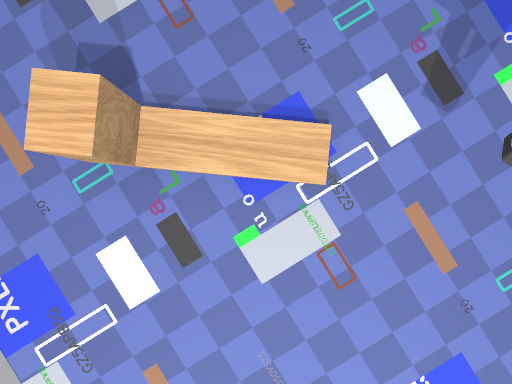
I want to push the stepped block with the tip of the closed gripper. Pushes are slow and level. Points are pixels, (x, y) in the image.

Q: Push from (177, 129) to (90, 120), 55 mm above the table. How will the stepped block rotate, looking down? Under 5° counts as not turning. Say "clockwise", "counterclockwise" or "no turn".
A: no turn
